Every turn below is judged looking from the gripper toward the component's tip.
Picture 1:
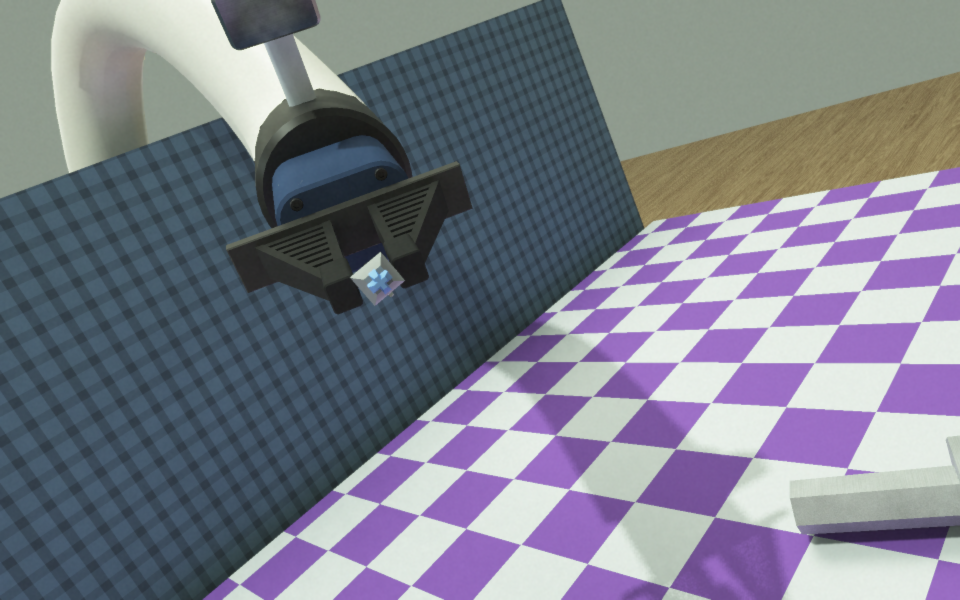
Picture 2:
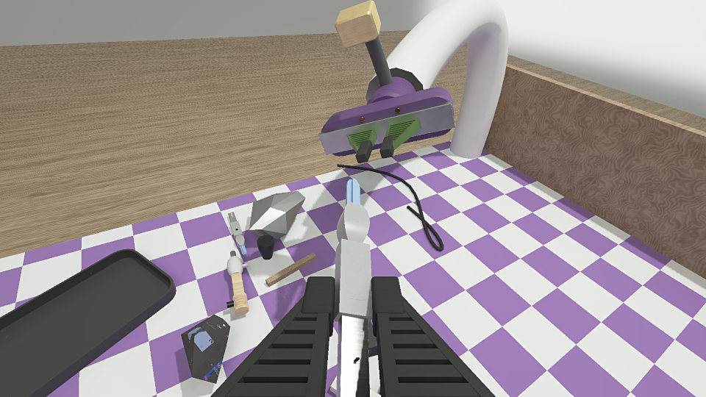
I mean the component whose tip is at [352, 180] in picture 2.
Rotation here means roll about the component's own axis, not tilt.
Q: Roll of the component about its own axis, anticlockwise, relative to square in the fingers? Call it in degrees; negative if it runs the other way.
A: -19
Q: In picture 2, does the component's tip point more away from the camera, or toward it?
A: Away
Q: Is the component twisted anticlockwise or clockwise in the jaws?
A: Clockwise
